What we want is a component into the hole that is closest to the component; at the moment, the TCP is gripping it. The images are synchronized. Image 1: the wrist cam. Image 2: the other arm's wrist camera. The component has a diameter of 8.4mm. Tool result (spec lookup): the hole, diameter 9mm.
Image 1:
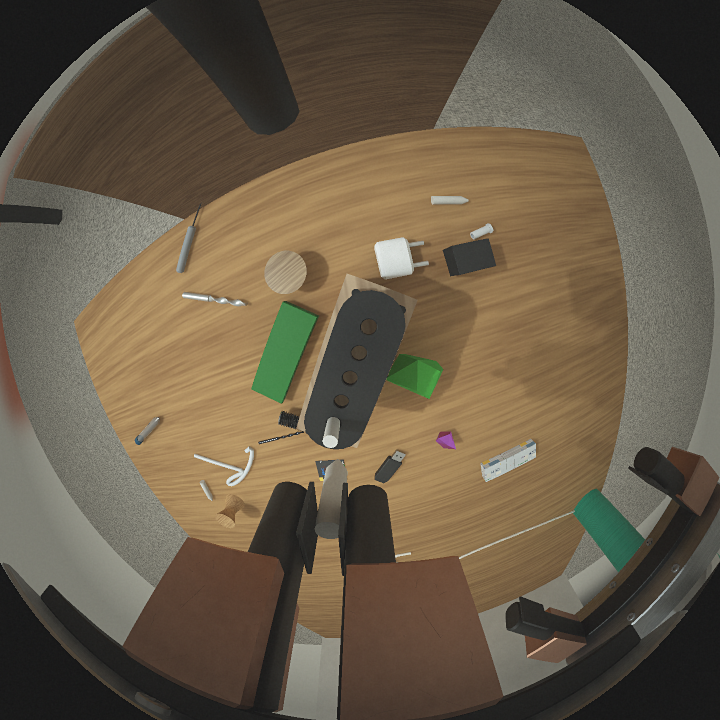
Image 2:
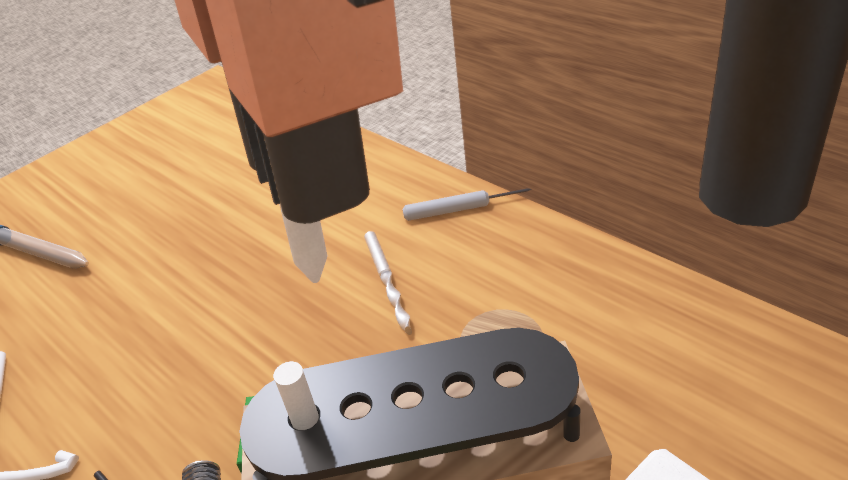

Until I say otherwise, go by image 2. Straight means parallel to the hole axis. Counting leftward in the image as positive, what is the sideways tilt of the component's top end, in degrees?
-3°

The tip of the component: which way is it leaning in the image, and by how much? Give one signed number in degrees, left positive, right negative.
3°

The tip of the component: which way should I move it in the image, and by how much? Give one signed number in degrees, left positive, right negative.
-3°

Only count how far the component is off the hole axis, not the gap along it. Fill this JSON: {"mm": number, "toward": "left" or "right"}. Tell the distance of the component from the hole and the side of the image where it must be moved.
{"mm": 1.0, "toward": "right"}

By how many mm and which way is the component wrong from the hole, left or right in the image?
1.0 mm left

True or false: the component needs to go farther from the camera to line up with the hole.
True

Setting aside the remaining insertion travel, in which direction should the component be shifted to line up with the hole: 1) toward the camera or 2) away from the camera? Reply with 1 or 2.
2
